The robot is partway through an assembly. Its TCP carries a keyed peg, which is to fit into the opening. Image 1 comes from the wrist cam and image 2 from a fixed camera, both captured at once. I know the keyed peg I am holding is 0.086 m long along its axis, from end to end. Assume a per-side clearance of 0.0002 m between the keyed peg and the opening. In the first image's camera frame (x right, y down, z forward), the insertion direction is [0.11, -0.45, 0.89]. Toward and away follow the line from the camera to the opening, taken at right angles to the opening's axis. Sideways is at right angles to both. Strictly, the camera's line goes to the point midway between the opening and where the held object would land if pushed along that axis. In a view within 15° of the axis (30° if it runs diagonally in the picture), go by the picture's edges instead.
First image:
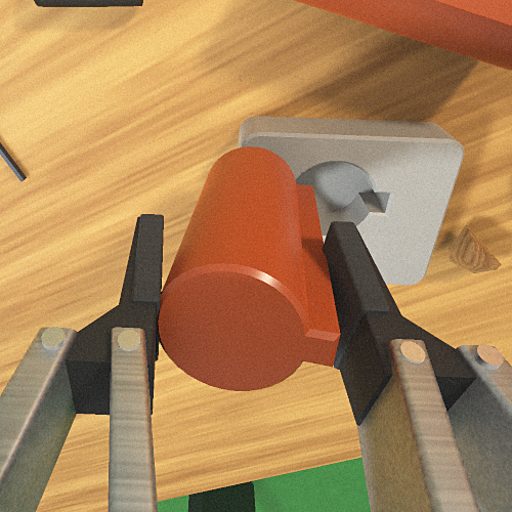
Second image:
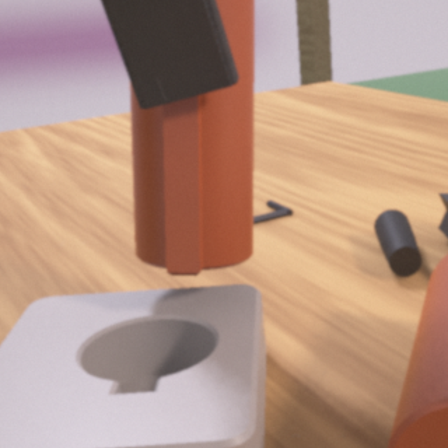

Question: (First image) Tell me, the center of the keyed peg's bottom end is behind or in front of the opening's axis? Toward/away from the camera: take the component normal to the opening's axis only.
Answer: In front
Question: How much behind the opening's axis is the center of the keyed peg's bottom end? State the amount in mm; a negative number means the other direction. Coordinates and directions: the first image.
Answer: -21.5
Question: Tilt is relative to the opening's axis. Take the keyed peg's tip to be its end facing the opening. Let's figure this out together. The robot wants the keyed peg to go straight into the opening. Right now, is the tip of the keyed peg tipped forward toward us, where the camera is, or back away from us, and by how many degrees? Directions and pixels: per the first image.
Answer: Back away from us, 7.1 degrees.
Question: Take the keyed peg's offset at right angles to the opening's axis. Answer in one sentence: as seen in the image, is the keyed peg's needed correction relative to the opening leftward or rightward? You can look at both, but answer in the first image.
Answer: Its needed correction is rightward.
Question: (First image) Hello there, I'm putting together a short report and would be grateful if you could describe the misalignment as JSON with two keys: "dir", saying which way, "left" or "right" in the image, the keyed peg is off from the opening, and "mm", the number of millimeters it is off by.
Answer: {"dir": "left", "mm": 28.3}
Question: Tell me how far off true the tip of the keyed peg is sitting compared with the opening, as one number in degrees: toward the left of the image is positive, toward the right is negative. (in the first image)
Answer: -4.7°
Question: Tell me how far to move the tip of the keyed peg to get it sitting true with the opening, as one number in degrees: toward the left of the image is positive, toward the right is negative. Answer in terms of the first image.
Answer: 4.7°
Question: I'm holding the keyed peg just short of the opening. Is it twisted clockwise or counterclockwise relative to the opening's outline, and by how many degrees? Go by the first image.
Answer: Clockwise, 1.7 degrees.
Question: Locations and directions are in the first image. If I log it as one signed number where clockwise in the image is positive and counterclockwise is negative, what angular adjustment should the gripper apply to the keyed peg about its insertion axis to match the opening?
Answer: -1.7°
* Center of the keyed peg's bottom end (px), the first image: [250, 188]
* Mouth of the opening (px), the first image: [330, 201]
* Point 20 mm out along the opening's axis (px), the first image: [342, 227]
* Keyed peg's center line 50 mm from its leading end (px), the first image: [241, 252]
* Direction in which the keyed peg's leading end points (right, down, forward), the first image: [0.22, -0.36, 0.90]
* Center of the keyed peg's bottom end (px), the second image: [194, 256]
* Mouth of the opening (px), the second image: [148, 345]
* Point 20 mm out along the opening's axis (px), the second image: [137, 273]
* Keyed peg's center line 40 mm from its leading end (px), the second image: [193, 118]
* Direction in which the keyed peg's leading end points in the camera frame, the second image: [-0.03, 0.97, 0.25]
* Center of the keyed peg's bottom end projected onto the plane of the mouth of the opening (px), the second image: [198, 290]
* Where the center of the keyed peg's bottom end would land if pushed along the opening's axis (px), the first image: [248, 175]
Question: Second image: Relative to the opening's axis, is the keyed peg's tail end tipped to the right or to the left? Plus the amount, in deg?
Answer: Right, 6.1°
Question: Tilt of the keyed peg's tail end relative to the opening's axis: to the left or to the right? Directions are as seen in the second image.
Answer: Right
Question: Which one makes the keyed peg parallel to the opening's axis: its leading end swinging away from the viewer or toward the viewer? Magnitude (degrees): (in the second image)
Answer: Away, 6.0°
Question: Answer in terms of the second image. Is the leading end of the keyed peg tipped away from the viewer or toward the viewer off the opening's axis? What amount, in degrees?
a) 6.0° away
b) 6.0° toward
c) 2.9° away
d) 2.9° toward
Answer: b
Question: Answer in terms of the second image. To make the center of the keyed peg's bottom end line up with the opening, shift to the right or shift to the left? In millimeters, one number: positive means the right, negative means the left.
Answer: -15.6
